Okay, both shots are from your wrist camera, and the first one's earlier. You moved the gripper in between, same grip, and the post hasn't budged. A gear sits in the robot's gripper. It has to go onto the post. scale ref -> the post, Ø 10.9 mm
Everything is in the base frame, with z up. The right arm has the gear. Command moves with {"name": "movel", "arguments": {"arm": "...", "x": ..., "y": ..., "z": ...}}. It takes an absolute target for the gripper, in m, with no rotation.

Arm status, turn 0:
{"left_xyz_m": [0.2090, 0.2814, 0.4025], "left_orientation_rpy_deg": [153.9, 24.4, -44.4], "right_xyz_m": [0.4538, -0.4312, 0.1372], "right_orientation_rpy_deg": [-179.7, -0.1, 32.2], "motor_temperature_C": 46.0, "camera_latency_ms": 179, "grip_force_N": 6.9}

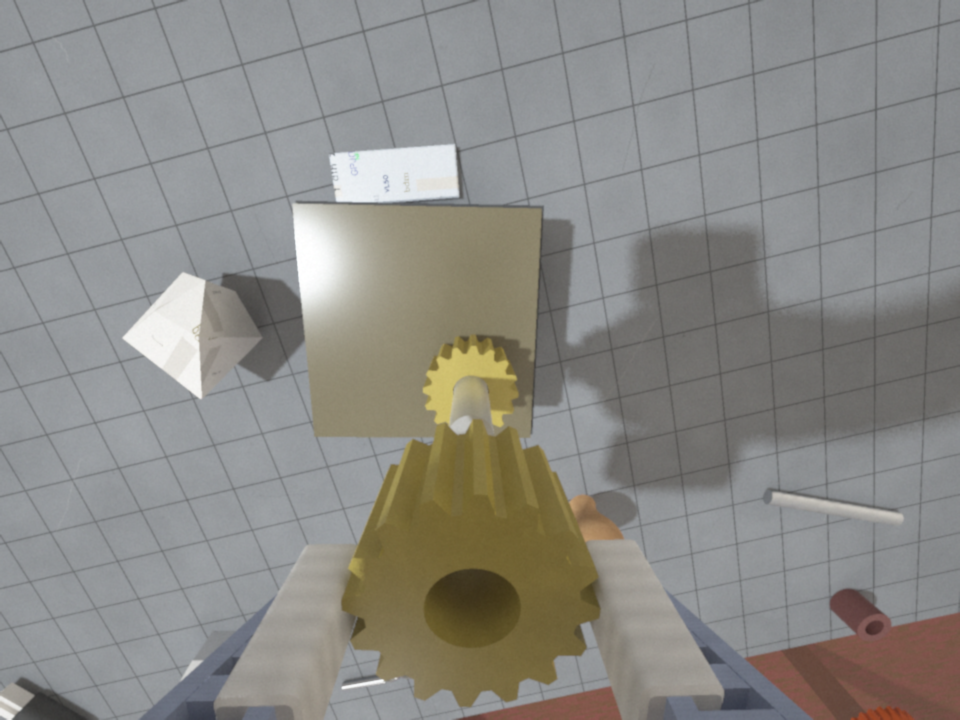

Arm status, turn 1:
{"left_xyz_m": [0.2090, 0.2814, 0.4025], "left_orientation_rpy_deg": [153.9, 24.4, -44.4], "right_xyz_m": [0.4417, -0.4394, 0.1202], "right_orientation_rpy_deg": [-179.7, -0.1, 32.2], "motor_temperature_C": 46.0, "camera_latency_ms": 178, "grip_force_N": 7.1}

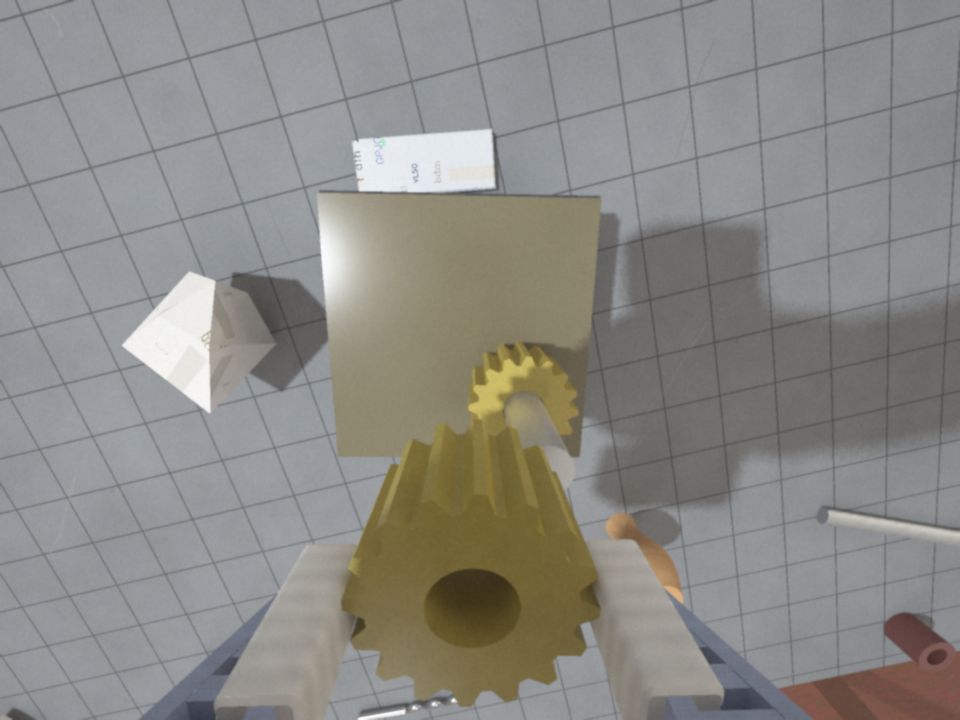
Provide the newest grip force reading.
7.1 N

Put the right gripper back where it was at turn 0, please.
{"name": "movel", "arguments": {"arm": "right", "x": 0.4538, "y": -0.4312, "z": 0.1372}}
